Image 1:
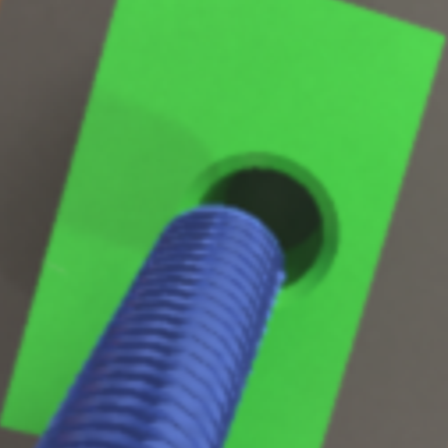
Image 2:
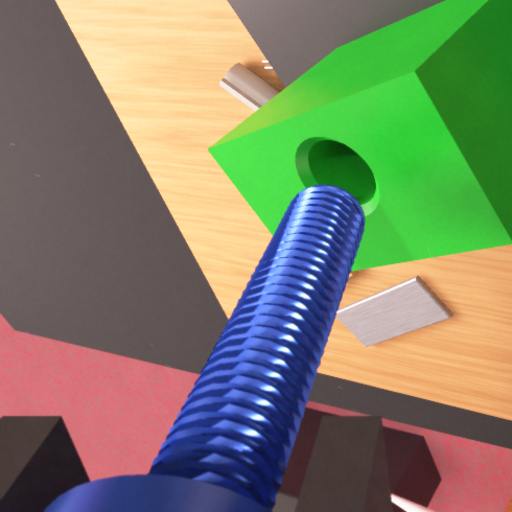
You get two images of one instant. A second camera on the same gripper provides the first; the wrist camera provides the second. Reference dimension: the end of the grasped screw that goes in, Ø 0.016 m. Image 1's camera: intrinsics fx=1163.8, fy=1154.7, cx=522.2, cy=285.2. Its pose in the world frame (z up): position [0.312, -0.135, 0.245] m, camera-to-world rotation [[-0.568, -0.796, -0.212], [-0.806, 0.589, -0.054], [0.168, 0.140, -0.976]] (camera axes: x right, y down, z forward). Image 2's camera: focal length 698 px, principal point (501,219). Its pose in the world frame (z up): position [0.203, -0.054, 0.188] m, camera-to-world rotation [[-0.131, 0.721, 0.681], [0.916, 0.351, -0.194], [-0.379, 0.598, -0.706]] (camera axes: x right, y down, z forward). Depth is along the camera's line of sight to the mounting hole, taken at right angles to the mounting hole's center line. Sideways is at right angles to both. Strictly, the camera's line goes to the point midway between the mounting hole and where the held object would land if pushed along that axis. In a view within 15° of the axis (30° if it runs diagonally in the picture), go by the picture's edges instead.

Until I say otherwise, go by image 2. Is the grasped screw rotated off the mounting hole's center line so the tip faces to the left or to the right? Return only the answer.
Left

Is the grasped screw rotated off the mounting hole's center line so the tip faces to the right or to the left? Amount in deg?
Left, 10 deg

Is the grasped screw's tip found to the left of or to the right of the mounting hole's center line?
Right

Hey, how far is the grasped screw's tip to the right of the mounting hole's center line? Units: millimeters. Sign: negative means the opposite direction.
4.1

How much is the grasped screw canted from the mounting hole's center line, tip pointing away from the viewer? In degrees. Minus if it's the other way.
22
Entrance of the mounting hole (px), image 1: (258,232)
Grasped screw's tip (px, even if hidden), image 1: (220,260)
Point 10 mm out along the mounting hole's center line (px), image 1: (253,239)
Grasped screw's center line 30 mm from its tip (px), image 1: (153,405)
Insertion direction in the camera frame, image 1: [-0.17, -0.14, 0.98]
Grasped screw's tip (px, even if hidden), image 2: (328,216)
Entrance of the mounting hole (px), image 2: (336,178)
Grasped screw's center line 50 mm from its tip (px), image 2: (254,390)
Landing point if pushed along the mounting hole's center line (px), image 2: (355,187)
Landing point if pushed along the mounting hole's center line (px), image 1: (227,250)

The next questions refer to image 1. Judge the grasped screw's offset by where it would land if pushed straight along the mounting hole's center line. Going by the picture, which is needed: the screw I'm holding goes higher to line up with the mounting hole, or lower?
higher
